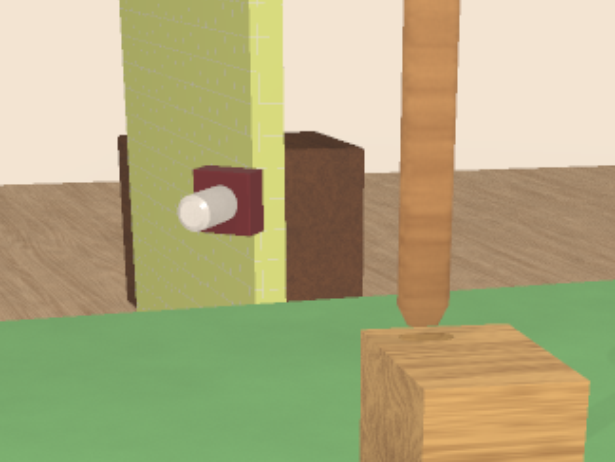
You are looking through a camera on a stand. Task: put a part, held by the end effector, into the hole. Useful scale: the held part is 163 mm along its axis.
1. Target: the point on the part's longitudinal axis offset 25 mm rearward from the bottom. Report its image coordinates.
[426, 193]
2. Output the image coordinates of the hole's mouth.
[426, 336]
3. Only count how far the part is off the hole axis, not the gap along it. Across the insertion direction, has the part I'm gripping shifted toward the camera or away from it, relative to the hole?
It has shifted toward the camera.
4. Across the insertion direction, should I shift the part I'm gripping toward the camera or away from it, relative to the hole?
I should shift it away from the camera.
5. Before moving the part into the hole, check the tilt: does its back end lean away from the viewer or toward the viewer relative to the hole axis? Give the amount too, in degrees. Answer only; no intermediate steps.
0.0°
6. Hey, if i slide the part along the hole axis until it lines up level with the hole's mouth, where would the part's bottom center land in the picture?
[422, 342]
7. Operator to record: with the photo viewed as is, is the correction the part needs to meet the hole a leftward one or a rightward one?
Rightward
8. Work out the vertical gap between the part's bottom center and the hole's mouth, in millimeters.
3.6 mm
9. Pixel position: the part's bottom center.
[422, 324]
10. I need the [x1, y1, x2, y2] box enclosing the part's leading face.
[407, 322, 437, 326]
